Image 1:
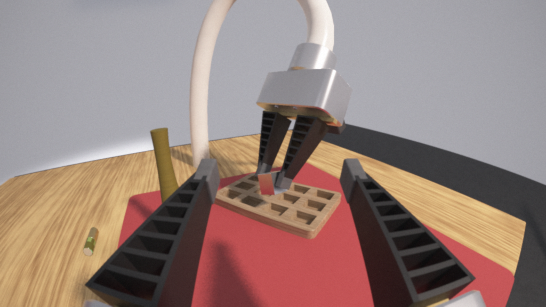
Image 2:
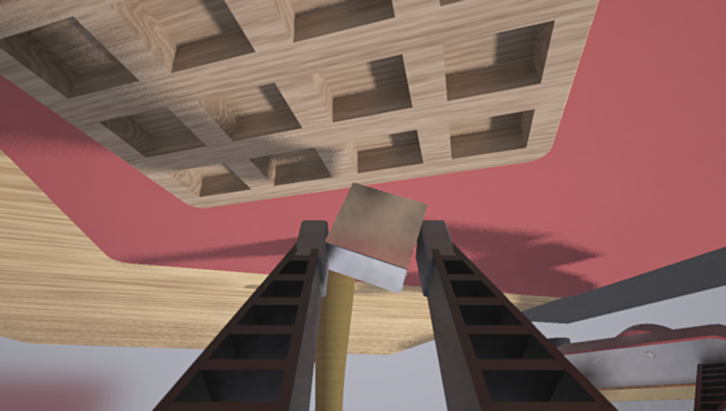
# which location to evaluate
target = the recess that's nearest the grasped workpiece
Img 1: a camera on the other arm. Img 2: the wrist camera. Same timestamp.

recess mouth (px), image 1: [275, 208]
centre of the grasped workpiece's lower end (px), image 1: [274, 192]
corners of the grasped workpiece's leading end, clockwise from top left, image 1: [261, 194], [273, 191], [287, 191], [274, 195]
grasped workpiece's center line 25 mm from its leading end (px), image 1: [270, 174]
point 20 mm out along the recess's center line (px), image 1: [274, 196]
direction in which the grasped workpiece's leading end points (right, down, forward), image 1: [0.18, 0.98, -0.03]
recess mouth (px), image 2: [384, 153]
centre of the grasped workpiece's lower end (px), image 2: [387, 208]
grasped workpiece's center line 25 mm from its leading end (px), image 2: [366, 262]
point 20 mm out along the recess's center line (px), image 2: [386, 193]
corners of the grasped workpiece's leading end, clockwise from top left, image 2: [353, 181], [428, 203], [418, 233], [353, 213]
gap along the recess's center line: 0.0260 m
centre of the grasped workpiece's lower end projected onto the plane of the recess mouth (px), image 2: [385, 155]
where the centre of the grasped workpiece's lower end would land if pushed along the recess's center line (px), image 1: [274, 209]

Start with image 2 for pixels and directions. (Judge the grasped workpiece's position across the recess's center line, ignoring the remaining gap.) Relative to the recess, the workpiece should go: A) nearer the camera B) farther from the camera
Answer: A

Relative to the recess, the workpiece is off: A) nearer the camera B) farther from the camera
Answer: B

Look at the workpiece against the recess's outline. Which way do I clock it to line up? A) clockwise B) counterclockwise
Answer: B

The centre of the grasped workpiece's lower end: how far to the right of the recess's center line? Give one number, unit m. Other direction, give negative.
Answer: 0.0004

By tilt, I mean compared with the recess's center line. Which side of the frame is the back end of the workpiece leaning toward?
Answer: Left

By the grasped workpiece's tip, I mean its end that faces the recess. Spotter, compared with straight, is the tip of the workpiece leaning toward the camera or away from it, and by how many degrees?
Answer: Away from the camera, 8°
